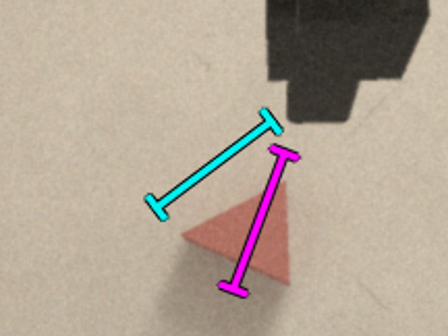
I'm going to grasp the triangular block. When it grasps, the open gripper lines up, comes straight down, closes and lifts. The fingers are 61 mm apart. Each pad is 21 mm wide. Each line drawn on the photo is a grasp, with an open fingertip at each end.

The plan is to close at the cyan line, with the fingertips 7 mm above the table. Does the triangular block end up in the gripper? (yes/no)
no
